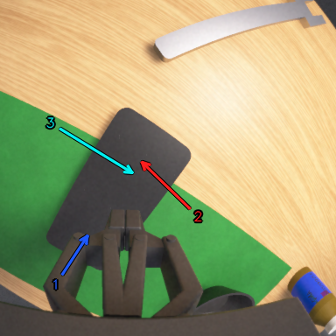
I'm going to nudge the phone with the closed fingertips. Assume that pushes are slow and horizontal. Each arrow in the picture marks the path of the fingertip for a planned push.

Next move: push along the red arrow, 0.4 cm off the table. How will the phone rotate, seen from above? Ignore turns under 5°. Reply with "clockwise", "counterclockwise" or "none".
counterclockwise
